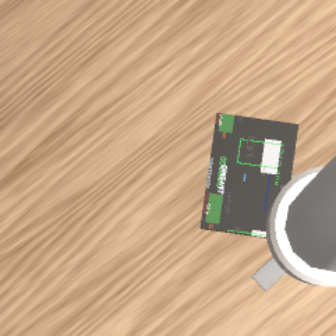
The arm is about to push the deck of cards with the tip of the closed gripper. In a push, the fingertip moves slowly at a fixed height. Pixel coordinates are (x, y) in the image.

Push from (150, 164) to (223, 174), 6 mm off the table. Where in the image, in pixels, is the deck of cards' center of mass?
(249, 177)

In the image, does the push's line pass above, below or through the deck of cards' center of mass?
Through it

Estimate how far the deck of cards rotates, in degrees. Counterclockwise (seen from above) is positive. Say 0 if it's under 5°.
0
